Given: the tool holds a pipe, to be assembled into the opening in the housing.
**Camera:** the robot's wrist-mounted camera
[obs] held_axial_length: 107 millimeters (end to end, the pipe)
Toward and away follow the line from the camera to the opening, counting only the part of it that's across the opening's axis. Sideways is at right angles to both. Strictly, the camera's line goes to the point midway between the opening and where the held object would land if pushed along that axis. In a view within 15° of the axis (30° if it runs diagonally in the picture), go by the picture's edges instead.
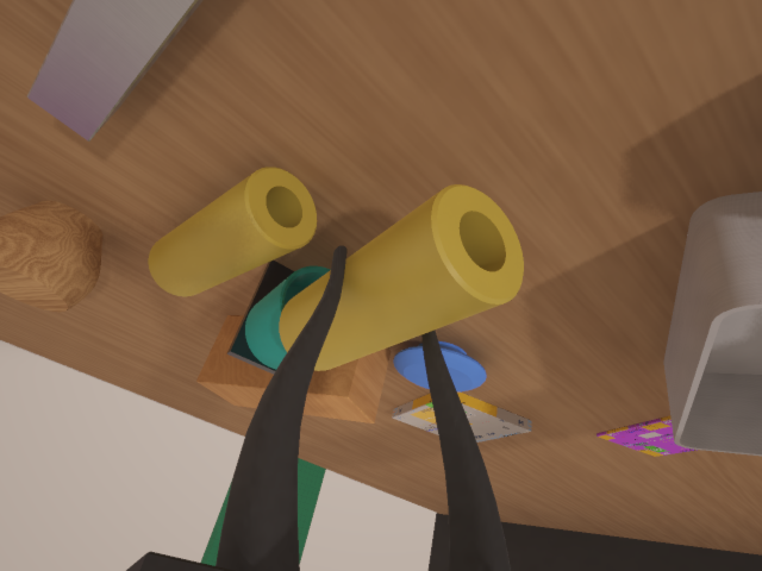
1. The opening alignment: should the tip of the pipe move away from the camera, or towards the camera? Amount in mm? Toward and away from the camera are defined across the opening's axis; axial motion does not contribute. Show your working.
Tip at (317, 330), opening at (322, 307)
Gap along the axis ≈ 7.6 mm
Pushed straight in, it lands at (310, 334)
Its miss has a component of 23.7 px towards the camera
Scale that way ≈ 1.7 px/mm
Offset = 23.7 / 1.7 = 13.9 mm
=> 13.9 mm away
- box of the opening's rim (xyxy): [285, 271, 354, 345]
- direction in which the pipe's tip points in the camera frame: [-0.58, 0.33, 0.75]
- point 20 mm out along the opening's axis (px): (341, 295)
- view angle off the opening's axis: 33 deg
